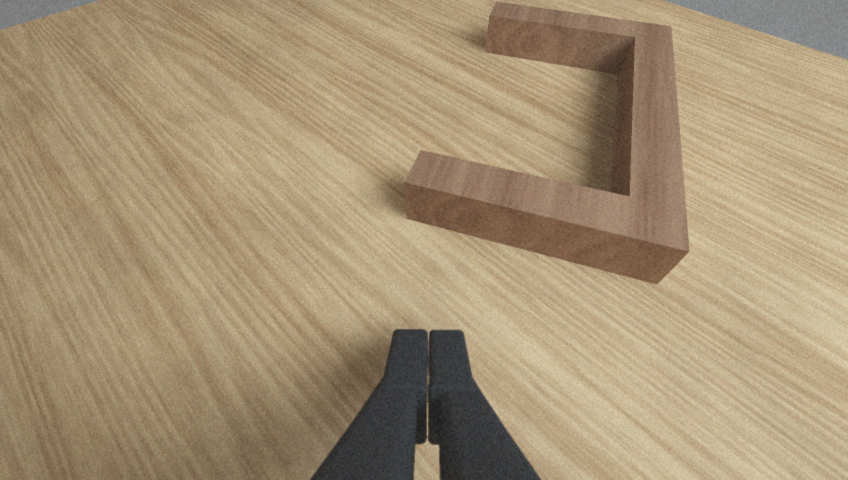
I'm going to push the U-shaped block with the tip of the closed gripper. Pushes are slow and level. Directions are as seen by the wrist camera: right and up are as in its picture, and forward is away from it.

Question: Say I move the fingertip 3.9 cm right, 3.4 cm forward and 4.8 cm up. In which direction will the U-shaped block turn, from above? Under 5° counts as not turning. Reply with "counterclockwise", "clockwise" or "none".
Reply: none
